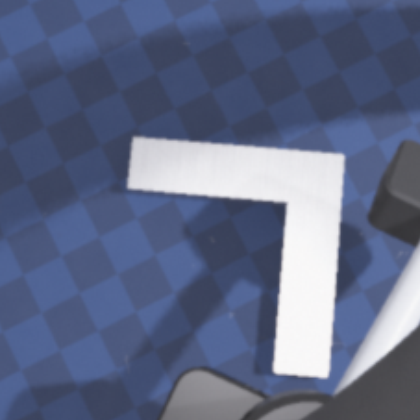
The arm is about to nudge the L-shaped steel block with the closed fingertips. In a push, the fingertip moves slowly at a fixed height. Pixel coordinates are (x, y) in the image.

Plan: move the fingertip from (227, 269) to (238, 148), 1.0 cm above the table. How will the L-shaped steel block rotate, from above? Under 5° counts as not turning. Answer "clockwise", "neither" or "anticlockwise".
clockwise
